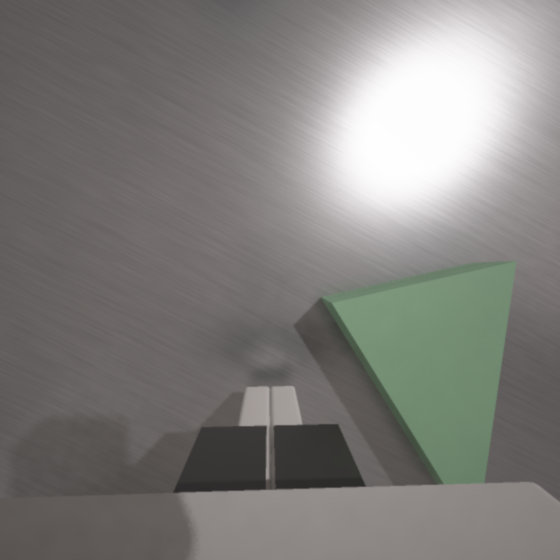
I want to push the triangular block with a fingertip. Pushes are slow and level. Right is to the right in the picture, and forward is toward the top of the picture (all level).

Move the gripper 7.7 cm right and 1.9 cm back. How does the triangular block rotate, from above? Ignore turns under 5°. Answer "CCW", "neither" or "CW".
CCW

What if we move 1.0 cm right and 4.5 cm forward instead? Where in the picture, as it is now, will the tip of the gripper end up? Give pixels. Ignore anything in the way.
(293, 296)

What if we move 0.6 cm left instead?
(257, 397)
